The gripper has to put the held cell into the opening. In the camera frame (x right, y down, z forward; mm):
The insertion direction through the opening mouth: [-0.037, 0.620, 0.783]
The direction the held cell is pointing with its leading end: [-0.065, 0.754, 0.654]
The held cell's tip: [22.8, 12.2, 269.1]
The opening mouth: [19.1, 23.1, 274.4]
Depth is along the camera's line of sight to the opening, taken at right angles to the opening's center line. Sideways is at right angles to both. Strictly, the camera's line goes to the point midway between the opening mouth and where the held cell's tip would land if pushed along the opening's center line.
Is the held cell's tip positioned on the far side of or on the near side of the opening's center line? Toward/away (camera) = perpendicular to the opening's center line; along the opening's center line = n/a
Far side
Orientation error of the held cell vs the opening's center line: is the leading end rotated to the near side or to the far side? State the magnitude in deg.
Near side, 11 degrees
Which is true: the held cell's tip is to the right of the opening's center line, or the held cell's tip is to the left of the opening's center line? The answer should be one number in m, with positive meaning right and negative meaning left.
0.0022
